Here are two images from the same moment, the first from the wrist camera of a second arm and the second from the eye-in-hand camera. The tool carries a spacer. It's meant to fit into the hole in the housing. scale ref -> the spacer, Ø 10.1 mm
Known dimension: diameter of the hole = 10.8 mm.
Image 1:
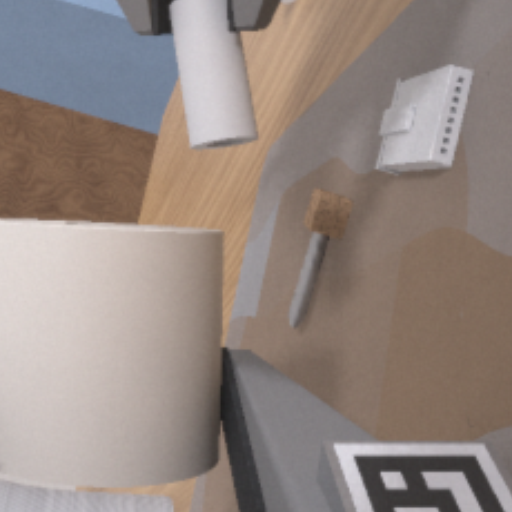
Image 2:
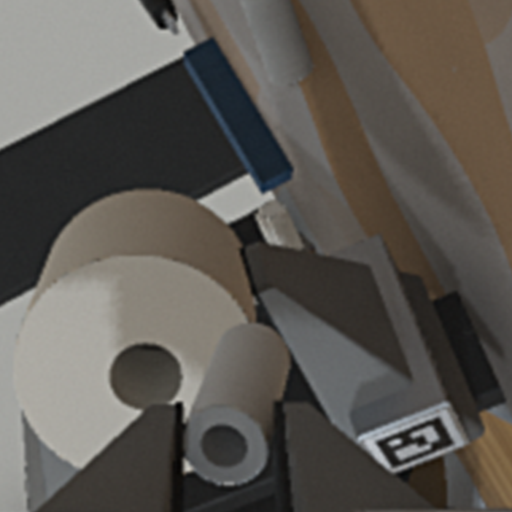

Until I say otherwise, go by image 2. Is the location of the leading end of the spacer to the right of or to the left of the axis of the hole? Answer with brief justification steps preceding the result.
Tip at [252, 357], hole at [145, 377]
Gap along the axis ≈ 12.7 mm
Pushed straight in, it lands at [248, 318]
Its miss has a component of 101.8 px to the right
Scale that way ≈ 6.86 px/mm
Offset = 101.8 / 6.86 = 14.8 mm
So: Right
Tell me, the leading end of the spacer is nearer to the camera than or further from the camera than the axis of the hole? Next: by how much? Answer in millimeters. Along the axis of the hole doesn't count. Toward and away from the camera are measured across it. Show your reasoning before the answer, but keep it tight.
Image 2: tip at [252, 357], hole at [145, 377]
Image 1: tip at [224, 143], hole at [103, 224]
Let g be the gap along the axis, d the offset away from image 2's camera, and s the offset to the right in image 2
s ≈ 14.8 mm
In image 2 it looks -3.9 mm out along the axis: 0.46 g + 0.88 d - 0.09 s = -3.9
In image 1 it looks 12.7 mm out along the axis: 1.0 g - 0.02 d - 0.01 s = 12.7
Solving: g = 12.7 mm, d = -9.5 mm
So: Nearer, 9.5 mm
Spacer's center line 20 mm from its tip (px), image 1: [203, 14]
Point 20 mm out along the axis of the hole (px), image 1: [108, 87]
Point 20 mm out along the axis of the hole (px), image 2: [137, 450]
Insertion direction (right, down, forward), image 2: [-0.02, -0.22, 0.98]
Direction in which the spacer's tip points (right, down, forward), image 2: [0.17, -0.22, 0.96]
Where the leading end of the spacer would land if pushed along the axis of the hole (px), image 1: [222, 230]
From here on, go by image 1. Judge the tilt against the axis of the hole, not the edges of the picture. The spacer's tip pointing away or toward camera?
toward
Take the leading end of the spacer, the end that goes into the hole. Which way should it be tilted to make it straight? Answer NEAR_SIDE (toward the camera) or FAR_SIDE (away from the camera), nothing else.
FAR_SIDE
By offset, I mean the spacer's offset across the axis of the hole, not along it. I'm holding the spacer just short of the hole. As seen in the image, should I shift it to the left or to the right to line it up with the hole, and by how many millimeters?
To the left, 17.2 mm
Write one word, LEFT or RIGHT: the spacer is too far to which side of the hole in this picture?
RIGHT
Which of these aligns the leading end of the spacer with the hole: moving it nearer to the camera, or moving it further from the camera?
Nearer
